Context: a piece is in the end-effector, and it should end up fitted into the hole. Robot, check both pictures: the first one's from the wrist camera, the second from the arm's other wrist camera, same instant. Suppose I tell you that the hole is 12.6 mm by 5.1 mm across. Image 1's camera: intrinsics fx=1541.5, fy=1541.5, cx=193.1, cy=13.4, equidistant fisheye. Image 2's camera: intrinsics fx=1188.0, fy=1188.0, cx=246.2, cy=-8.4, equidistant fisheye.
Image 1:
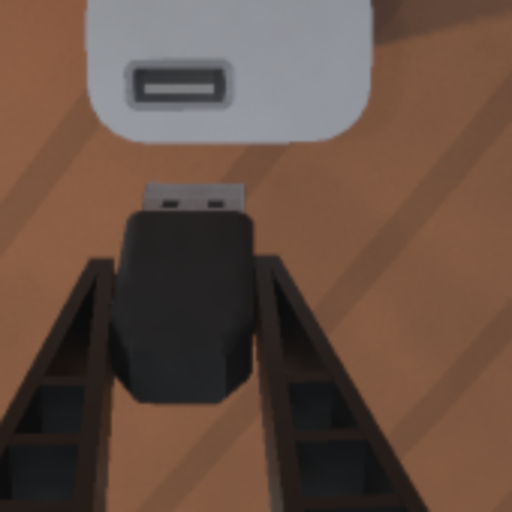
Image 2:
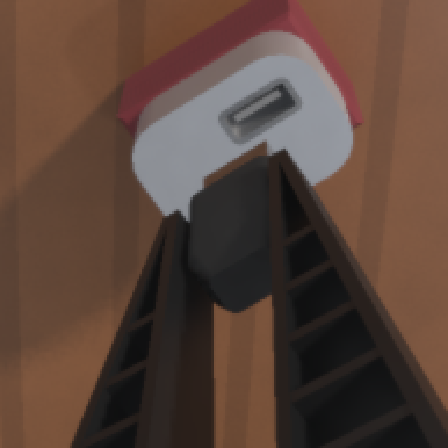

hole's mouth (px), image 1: (179, 85)
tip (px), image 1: (195, 199)
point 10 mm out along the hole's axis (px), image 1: (177, 112)
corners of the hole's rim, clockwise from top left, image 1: (132, 67), (225, 67), (225, 102), (133, 102)
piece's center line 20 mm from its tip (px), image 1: (187, 282)
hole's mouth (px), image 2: (260, 111)
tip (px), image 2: (241, 170)
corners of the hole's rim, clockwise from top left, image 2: (223, 118), (282, 82), (297, 104), (238, 139)
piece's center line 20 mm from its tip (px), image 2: (245, 221)
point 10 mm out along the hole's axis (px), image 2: (262, 132)
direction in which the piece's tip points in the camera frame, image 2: [-0.03, -0.22, 0.97]
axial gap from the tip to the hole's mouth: 29 mm
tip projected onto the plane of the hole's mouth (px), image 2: (238, 103)
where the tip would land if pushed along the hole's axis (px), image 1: (197, 108)

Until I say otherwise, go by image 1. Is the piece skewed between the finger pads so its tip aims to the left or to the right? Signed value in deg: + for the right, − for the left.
3

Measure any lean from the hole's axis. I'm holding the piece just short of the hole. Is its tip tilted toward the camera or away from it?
Toward the camera.

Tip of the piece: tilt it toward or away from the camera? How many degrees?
Away, 2°

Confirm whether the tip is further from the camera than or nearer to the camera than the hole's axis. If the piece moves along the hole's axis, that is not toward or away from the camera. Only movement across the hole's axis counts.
further

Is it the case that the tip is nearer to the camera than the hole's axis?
no

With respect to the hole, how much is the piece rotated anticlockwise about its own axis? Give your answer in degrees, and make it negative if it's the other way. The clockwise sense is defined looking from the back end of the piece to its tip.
0

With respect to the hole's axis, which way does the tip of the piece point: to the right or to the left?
right

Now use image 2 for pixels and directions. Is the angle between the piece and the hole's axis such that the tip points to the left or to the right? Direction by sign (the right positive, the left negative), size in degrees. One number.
-1
